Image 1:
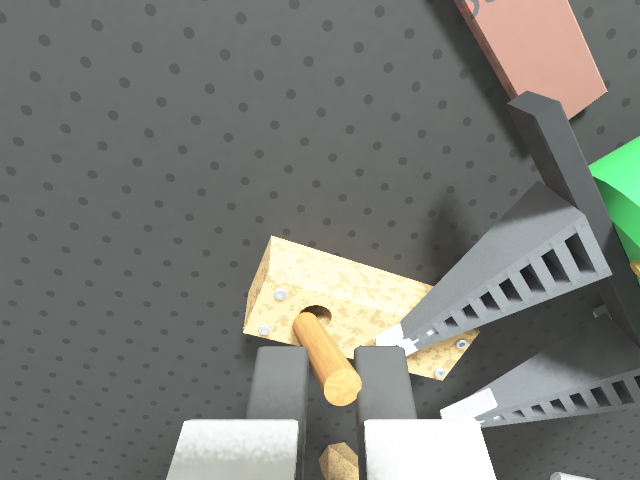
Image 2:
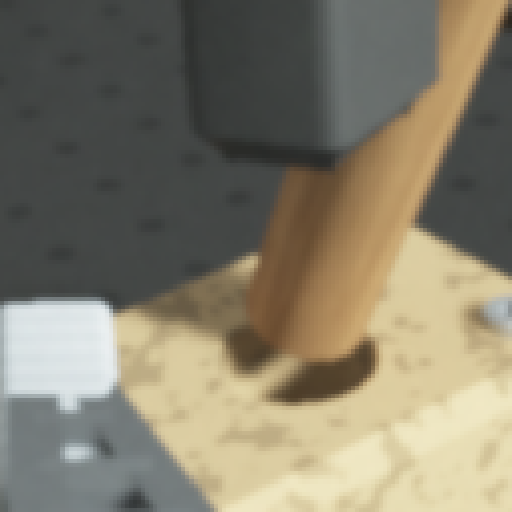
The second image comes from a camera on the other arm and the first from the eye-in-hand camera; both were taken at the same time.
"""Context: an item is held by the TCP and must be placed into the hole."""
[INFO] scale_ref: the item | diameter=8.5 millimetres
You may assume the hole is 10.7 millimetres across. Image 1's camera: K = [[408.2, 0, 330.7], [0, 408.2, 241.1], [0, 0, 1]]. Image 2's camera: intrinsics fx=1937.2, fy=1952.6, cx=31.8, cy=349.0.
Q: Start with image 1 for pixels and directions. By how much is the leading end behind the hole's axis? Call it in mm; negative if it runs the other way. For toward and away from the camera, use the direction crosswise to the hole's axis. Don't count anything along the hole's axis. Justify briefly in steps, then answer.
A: Image 1: leading end at (305, 325), hole at (314, 319)
Image 2: leading end at (306, 309), hole at (295, 357)
Let g be the gap along the axis, d the offset away from image 1's camera, and s the offset to the right in image 1
s ≈ -3.0 mm
In image 1 it looks 1.7 mm out along the axis: 0.66 g + 0.75 d + 0.01 s = 1.7
In image 2 it looks 0.8 mm across the axis (right is positive): -0.89 d - 0.46 s = 0.8
Solving: g = 1.9 mm, d = 0.7 mm
Answer: 0.7
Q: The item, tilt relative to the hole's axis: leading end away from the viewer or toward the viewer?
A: Away
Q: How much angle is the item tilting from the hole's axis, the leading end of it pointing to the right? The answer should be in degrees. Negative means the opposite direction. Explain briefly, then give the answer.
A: Leading end at (305, 325)
30 mm back along its center line: (330, 366)
If it were straight, that would be at (310, 407)
The difference has a component of 22.6 px to the right
At about 4.09 px/mm, that's 22.6 / 4.09 = 5.5 mm
Its rear end leans asin(5.5 / 30) = 11° that way, so its leading end points to the left
Answer: -11
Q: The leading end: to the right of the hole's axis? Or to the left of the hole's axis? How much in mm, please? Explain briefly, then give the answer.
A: Leading end at (305, 325), hole at (314, 319)
Gap along the axis ≈ 1.9 mm
Pushed straight in, it lands at (305, 321)
Its miss has a component of 9.6 px to the left
Scale that way ≈ 3.18 px/mm
Offset = 9.6 / 3.18 = 3.0 mm
Answer: 3.0 mm left
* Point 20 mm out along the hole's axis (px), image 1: (319, 367)
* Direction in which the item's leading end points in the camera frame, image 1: [-0.26, -0.13, 0.96]
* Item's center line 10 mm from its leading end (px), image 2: (342, 214)
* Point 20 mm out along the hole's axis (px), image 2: (288, 86)
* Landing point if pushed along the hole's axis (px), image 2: (306, 333)
